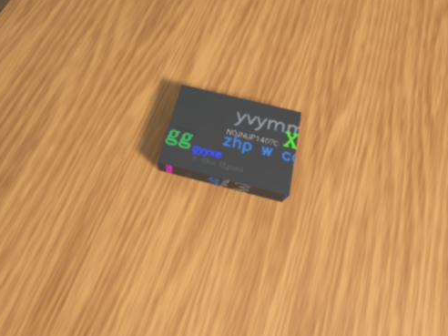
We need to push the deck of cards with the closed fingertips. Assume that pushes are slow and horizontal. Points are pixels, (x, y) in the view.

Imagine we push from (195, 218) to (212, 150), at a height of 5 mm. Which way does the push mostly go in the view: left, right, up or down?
up

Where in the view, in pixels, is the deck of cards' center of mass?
(230, 141)

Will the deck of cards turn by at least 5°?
Yes
